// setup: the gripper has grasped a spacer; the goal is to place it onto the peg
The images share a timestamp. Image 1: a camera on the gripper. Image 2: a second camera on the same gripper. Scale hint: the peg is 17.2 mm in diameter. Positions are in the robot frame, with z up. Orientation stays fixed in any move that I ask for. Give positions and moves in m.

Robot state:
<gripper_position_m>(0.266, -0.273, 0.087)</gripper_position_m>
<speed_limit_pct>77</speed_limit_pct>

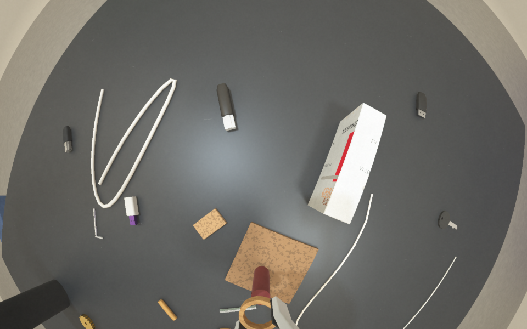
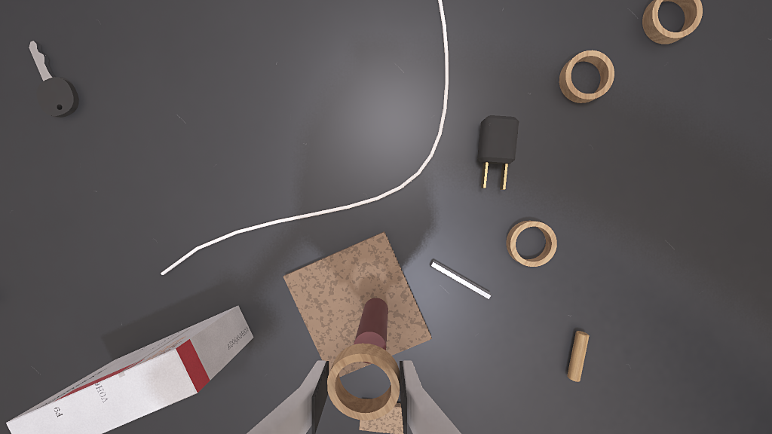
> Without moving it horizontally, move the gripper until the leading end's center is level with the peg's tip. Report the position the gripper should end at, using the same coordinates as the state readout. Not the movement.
(0.266, -0.273, 0.063)

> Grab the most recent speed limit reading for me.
77%
